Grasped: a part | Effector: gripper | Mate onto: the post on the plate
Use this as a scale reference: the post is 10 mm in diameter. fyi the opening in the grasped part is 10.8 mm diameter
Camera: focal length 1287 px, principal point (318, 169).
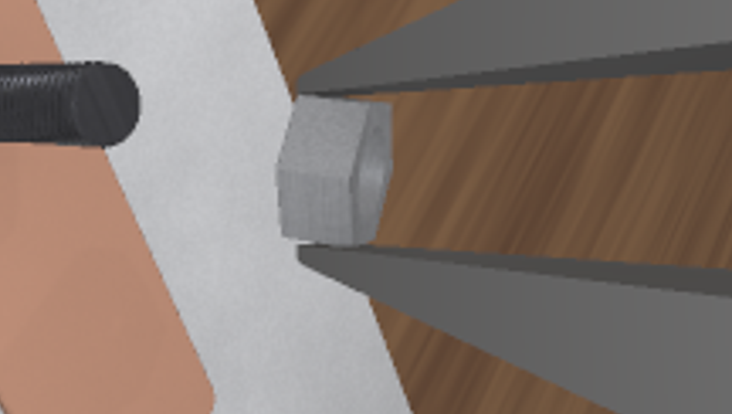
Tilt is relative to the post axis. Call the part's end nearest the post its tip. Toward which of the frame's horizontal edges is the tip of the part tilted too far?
Toward the top edge
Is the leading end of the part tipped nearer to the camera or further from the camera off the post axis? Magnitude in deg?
Nearer, 27 degrees
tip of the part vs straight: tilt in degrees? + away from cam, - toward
-27°
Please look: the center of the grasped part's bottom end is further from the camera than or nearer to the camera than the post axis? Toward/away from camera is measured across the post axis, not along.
Further
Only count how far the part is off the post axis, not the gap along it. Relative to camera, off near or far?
Far
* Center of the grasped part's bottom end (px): (301, 164)
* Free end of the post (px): (108, 104)
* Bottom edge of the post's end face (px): (107, 147)
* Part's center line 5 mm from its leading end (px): (342, 170)
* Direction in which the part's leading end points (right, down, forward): [-0.95, -0.14, 0.29]
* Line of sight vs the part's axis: 72 degrees
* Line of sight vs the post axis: 36 degrees
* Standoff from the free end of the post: 0.015 m
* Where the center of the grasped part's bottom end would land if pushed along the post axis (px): (218, 159)
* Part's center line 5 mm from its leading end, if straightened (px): (332, 166)
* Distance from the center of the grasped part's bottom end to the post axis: 0.018 m
